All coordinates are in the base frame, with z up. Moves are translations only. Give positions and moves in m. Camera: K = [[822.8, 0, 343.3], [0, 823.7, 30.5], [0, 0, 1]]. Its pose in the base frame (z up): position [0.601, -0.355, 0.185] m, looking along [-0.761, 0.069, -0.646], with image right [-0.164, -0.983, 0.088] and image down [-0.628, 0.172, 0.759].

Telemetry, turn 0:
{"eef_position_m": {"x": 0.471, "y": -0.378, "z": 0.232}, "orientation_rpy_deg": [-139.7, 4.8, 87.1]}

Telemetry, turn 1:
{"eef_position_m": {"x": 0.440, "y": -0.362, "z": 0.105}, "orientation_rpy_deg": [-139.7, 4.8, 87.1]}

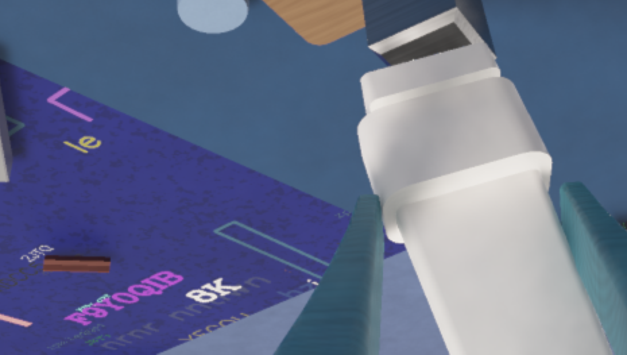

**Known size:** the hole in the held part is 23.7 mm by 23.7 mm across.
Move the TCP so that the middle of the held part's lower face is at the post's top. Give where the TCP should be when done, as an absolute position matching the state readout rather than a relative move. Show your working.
Now at {"x": 0.440, "y": -0.362, "z": 0.105}
Move by {"x": 0.003, "y": -0.004, "z": -0.009}
x: 0.440 + 0.003 = 0.443
y: -0.362 - 0.004 = -0.366
z: 0.105 - 0.009 = 0.096
So: {"x": 0.443, "y": -0.366, "z": 0.096}
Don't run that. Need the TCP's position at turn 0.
{"x": 0.471, "y": -0.378, "z": 0.232}
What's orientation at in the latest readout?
[-139.7, 4.8, 87.1]
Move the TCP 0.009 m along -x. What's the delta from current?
{"x": -0.009, "y": 0.000, "z": 0.000}
